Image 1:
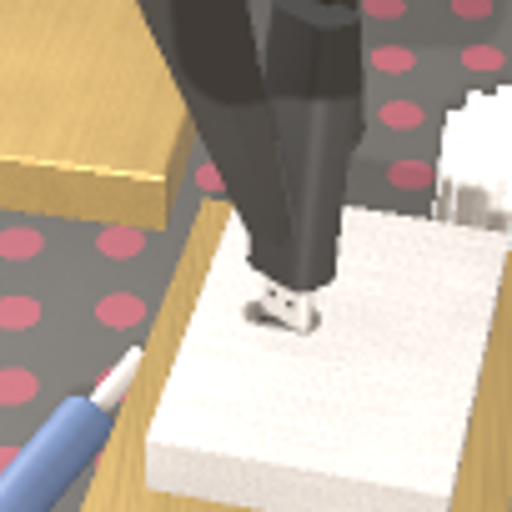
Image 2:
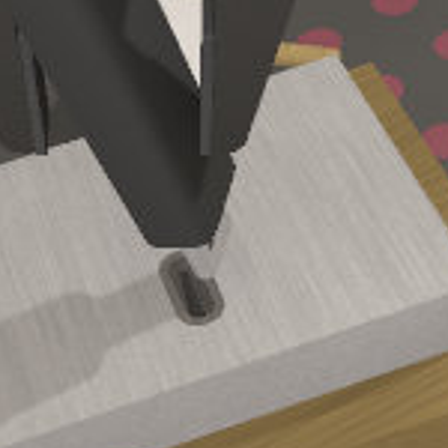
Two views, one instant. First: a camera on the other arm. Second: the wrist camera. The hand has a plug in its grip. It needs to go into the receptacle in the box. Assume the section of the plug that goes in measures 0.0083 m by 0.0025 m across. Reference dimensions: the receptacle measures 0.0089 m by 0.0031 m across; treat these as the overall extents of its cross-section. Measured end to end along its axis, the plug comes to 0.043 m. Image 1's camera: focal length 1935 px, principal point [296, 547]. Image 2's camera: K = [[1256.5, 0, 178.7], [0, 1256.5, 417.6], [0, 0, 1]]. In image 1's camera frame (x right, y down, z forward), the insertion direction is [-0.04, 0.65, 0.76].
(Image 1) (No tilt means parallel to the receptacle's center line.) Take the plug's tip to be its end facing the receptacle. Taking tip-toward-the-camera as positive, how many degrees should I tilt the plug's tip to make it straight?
-11.7 degrees

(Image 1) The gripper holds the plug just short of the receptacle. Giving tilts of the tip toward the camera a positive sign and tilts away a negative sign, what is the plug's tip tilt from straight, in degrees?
+11.7°

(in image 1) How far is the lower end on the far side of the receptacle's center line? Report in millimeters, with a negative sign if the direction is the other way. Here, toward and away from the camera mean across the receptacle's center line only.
-3.6

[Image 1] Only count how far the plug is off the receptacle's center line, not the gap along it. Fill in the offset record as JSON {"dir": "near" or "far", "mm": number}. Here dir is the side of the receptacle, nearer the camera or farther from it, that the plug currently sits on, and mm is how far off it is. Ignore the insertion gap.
{"dir": "near", "mm": 3.6}

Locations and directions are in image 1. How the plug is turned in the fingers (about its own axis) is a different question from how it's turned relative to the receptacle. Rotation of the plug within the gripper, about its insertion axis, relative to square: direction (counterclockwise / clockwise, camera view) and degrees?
clockwise, 16.3°

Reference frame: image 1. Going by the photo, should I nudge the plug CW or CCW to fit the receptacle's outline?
Nudge it 34.5° CCW.

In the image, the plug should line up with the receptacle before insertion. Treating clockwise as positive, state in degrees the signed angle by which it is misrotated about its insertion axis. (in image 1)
+34.5°

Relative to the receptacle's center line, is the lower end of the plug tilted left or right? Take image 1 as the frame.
left

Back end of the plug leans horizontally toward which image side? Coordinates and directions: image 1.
Right

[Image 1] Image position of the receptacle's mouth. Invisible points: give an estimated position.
[282, 316]

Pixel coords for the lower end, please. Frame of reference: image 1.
[286, 317]

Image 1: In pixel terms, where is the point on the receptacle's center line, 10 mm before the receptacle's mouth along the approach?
[284, 260]

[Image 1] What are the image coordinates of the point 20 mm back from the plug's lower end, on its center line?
[299, 182]

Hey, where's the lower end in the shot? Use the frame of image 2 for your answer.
[215, 248]

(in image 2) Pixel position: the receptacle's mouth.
[191, 287]

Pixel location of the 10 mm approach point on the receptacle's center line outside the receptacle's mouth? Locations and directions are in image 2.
[176, 219]

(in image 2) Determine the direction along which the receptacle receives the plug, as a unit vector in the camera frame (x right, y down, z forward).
[0.15, 0.58, 0.80]

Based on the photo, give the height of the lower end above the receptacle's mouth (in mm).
3.2

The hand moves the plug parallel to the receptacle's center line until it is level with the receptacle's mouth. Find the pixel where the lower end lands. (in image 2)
[218, 269]

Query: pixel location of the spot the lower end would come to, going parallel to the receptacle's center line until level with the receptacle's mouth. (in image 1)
[285, 334]

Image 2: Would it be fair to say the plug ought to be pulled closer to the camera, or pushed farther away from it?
pulled

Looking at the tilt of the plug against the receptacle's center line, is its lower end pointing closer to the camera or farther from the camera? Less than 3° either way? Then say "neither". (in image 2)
neither

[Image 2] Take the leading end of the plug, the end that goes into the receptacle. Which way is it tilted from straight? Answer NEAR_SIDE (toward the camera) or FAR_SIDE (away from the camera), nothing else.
FAR_SIDE
